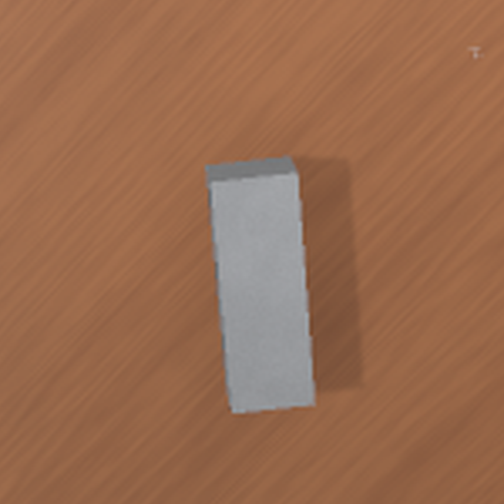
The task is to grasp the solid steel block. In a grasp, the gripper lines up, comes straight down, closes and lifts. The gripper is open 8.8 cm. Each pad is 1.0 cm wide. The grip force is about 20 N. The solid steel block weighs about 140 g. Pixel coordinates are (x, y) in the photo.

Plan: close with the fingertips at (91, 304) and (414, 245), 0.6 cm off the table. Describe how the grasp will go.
It's held firmly, and lifts cleanly.
